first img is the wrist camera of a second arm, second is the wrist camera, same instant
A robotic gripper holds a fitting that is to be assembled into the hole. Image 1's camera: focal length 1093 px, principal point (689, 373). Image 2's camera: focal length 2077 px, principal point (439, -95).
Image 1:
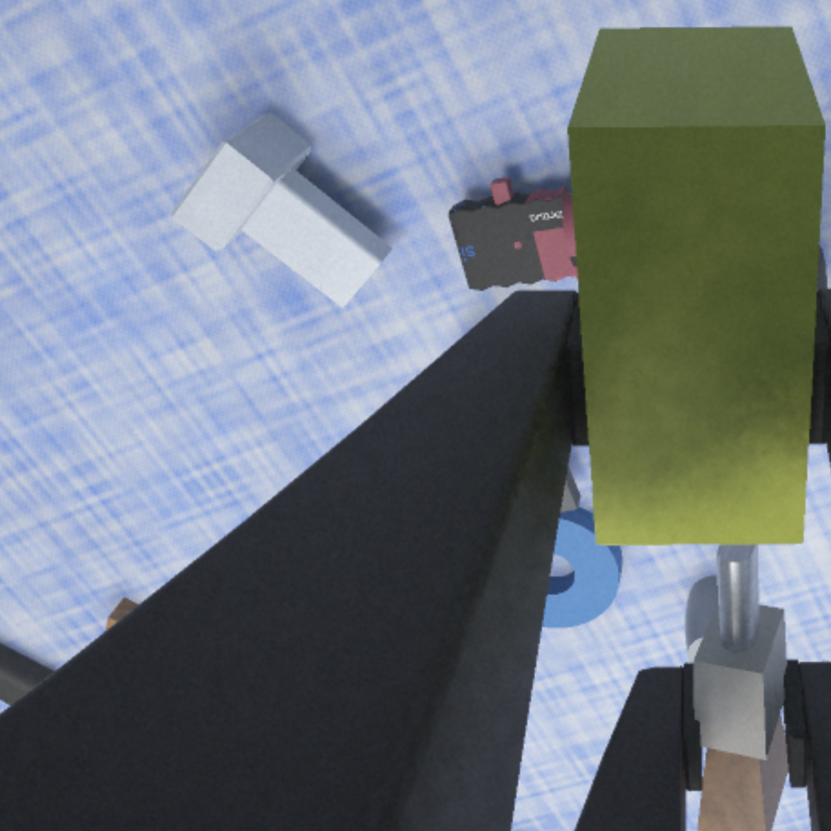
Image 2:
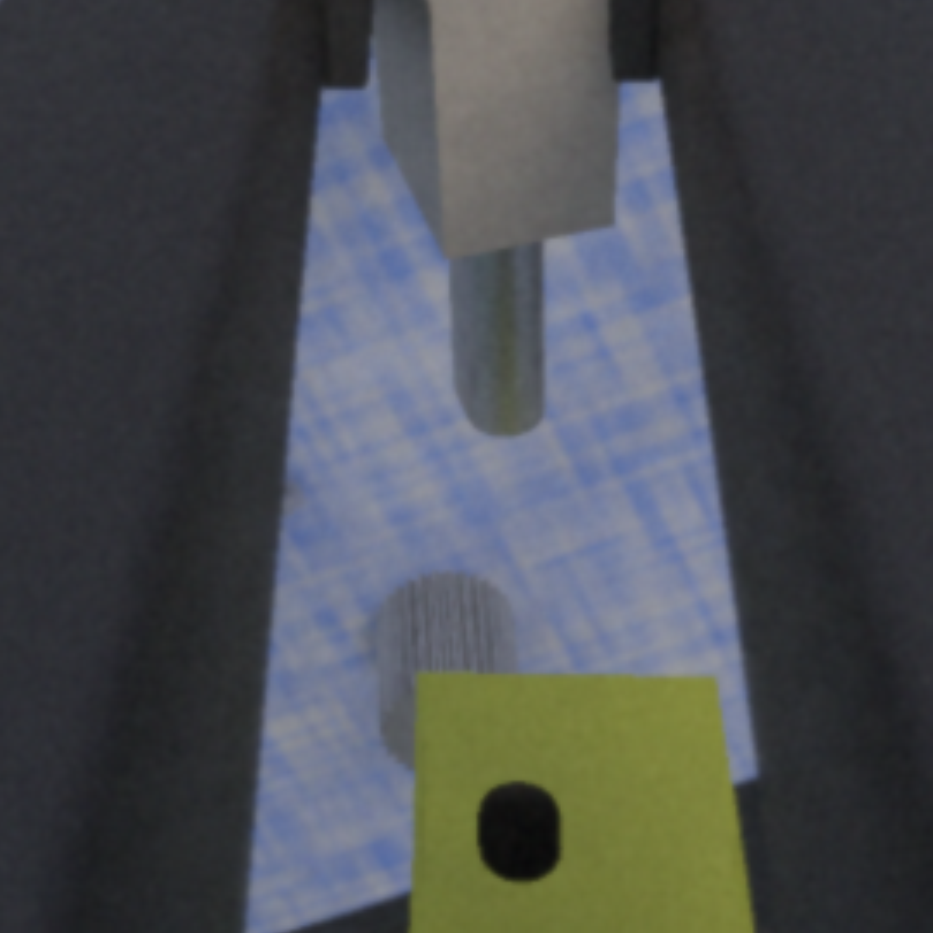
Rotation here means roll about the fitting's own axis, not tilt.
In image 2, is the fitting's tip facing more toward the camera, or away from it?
away

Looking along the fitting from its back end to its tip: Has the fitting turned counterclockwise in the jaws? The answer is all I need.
yes

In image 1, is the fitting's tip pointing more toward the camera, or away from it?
toward

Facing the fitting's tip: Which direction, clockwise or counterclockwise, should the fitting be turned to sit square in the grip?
counterclockwise
